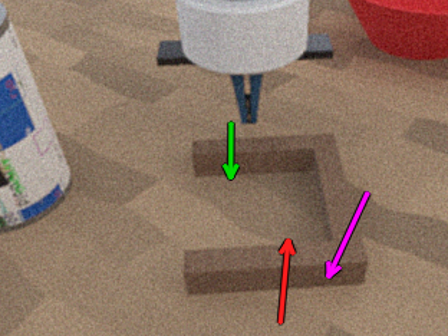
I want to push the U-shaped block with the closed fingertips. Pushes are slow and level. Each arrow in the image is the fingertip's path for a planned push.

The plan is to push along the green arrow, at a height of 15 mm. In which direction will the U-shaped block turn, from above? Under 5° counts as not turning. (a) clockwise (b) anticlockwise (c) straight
b
